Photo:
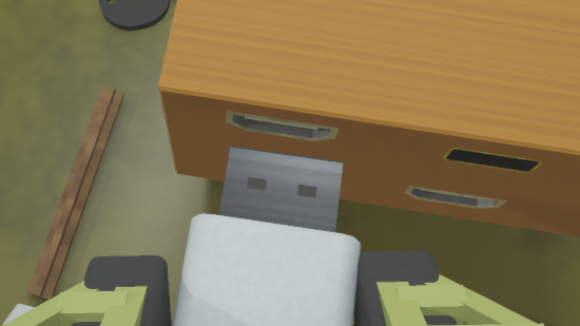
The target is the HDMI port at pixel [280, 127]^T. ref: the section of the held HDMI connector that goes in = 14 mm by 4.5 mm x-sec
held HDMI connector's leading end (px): (286, 157)
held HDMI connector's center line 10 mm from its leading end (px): (275, 237)
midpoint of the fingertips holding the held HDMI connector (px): (262, 295)
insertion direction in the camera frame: [0.15, -0.89, 0.42]
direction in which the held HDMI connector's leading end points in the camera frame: [0.15, -0.92, 0.36]
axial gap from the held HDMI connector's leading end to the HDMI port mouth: 9.7 mm
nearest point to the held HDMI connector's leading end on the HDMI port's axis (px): (271, 190)
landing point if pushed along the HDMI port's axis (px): (296, 87)
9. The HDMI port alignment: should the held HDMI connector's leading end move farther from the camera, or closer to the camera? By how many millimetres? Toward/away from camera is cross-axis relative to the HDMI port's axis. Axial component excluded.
16.2 mm farther
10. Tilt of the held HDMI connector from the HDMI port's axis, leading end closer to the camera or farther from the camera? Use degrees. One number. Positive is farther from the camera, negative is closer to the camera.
-3.9
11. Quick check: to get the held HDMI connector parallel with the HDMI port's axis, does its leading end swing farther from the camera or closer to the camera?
farther
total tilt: 3.9°
